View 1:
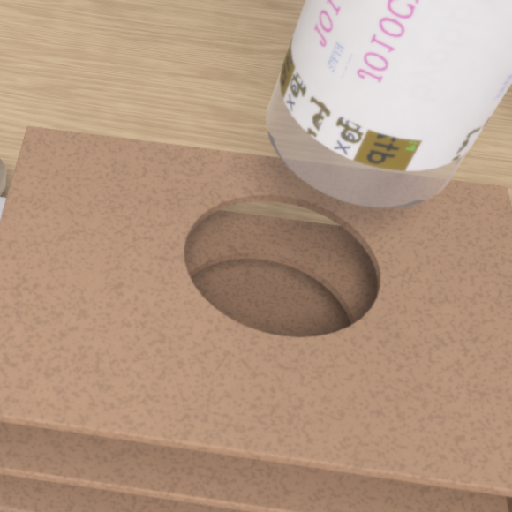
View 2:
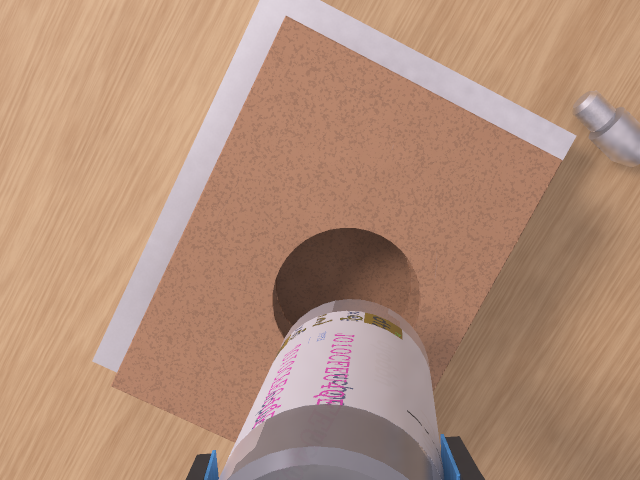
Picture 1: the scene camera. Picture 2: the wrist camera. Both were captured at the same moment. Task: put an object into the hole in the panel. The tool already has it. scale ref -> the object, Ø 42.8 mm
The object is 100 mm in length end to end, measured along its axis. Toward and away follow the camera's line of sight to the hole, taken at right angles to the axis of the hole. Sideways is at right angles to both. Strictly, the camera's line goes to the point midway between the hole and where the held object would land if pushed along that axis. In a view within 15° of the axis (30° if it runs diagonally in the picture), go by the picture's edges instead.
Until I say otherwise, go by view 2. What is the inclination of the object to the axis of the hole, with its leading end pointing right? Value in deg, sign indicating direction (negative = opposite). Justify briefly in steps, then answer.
Leading end at [353, 369]
50 mm back along its center line: [339, 457]
If it were straight, that would be at [366, 454]
The difference has a component of 26.8 px left
At about 4.69 px/mm, that's 26.8 / 4.69 = 5.7 mm
Its tail end leans asin(5.7 / 50) = 7° that way, so its leading end points right
Answer: 7

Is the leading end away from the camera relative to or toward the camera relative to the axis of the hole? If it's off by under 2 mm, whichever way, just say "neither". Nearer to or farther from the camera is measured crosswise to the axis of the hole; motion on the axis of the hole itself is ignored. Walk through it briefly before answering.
View 2: leading end at [353, 369], hole at [346, 301]
View 1: leading end at [357, 141], hole at [281, 261]
Let g be the gap along the axis, d the offset away from view 2's camera, and s the offset to the right in view 2
s ≈ -1.5 mm
In view 2 it looks 19.5 mm out along the axis: 0.27 g + 0.96 d + 0.01 s = 19.5
In view 1 it looks 30.2 mm out along the axis: 0.72 g + 0.52 d + 0.46 s = 30.2
Solving: g = 35.4 mm, d = 10.4 mm
Answer: away

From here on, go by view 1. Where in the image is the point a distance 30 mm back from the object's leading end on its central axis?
[410, 31]

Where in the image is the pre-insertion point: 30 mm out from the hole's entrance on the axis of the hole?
[310, 169]

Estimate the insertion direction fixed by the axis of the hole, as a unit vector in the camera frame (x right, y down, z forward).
[-0.04, 0.64, 0.77]

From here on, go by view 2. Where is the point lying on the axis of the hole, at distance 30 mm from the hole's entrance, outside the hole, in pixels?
[351, 328]

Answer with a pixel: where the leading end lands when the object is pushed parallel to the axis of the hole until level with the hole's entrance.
[347, 331]

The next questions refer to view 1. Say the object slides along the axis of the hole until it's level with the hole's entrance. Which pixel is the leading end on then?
[318, 252]

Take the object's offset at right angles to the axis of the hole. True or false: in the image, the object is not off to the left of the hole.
True

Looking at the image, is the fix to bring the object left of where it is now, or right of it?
The fix is to bring it left.
